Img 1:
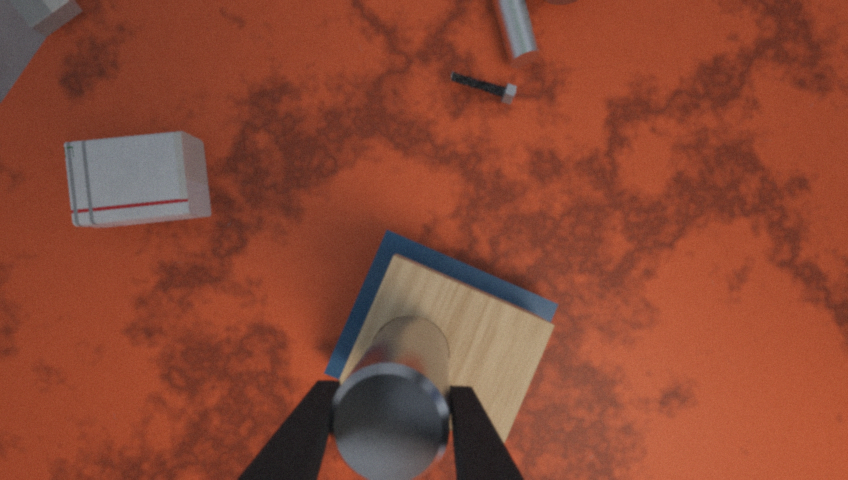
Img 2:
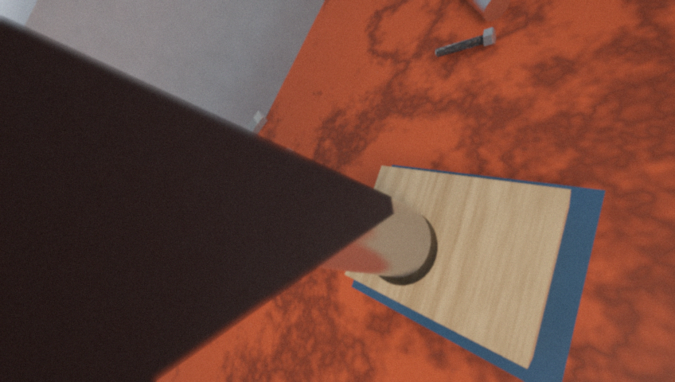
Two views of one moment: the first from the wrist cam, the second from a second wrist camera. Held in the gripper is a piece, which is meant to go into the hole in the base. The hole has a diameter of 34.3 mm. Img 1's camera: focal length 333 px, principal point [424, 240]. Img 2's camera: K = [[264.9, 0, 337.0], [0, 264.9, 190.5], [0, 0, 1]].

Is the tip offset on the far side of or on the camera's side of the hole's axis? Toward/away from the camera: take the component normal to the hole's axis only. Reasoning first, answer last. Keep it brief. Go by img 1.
Img 1: tip at [411, 352], hole at [409, 355]
Img 2: tip at [398, 240], hole at [399, 245]
Let g be the gap along the axis, d the offset away from img 1's camera, and s the offset to the right in img 1
s ≈ 0.6 mm
In img 1 it looks -1.3 mm out along the axis: 0.32 g + 0.95 d - 0.01 s = -1.3
In img 2 it looks 0.9 mm out along the axis: 0.45 g - 0.36 d - 0.82 s = 0.9
Solving: g = 1.6 mm, d = -1.9 mm
Answer: Camera's side

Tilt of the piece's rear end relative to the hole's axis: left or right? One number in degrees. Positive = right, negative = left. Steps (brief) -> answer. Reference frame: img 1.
Tip at [411, 352]
50 mm back along its center line: [391, 413]
If it were straight, that would be at [410, 413]
The difference has a component of 19.0 px left
At about 3.67 px/mm, that's 19.0 / 3.67 = 5.2 mm
Its rear end leans asin(5.2 / 50) = 6° that way, so its tip points right
Answer: -6

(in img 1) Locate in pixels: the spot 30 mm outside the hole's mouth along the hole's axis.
[409, 386]

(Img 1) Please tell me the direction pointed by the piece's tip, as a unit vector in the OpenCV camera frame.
[0.07, 0.00, 1.00]

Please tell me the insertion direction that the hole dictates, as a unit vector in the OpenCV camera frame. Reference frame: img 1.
[-0.04, 0.00, 1.00]

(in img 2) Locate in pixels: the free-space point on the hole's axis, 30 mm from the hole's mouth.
[363, 232]

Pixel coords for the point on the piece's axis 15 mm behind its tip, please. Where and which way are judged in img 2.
[379, 234]

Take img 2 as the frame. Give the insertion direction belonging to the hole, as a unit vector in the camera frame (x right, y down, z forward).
[0.61, 0.31, 0.73]

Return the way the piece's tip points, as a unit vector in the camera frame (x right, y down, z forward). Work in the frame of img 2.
[0.69, 0.28, 0.67]

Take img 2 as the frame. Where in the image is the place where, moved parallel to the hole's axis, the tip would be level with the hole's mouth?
[400, 241]

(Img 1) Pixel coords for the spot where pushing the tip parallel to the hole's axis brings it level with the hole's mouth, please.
[411, 351]
